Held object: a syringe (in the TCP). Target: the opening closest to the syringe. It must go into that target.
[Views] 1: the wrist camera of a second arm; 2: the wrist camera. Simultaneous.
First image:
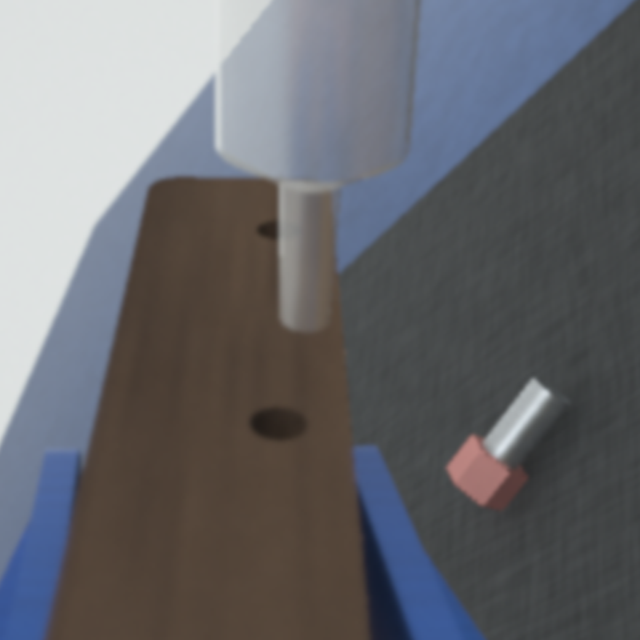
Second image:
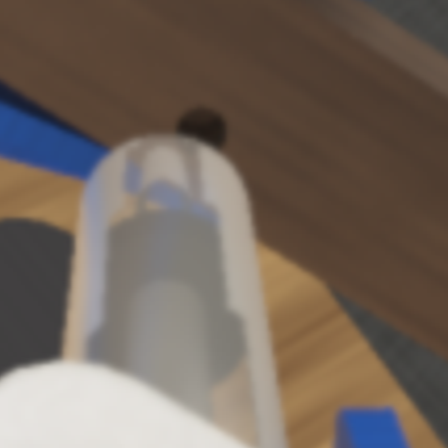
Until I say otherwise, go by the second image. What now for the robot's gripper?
Shift the syringe 0.39 cm right. Then slide it straight in.
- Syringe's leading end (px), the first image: (305, 319)
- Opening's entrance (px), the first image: (278, 423)
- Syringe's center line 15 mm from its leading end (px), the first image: (311, 152)
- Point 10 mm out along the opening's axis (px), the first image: (280, 328)
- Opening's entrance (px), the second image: (201, 132)
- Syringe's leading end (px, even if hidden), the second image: (163, 166)
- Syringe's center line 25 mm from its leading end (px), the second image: (165, 251)
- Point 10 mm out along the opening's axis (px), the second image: (203, 160)
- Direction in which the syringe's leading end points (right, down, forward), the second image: [0.01, -0.27, 0.96]
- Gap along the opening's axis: 1.29 cm
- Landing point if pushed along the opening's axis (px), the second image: (162, 130)
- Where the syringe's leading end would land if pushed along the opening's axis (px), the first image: (300, 446)

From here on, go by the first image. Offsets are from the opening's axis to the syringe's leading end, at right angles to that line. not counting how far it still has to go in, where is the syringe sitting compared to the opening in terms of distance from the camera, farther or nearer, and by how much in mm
nearer, 3.4 mm

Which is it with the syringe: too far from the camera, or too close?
Too close to the camera, 3.4 mm.
